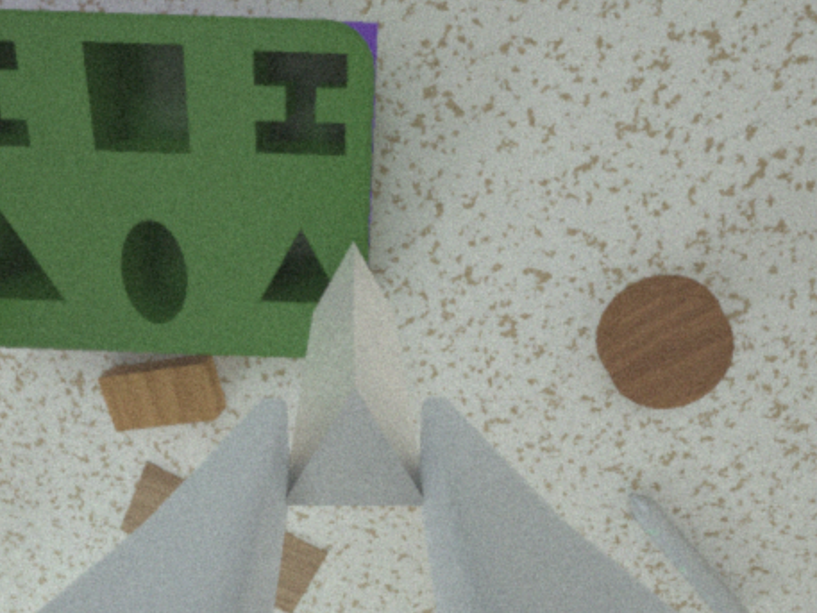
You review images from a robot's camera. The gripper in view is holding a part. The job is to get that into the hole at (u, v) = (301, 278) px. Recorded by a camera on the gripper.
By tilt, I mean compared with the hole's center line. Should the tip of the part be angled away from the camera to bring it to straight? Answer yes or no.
no
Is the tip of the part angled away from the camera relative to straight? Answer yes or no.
yes
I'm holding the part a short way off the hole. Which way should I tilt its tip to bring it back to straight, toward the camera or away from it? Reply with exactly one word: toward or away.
toward
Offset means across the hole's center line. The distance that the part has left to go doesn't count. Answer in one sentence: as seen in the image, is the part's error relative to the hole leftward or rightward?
Its error is rightward.
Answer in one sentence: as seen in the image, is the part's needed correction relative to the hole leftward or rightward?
Its needed correction is leftward.
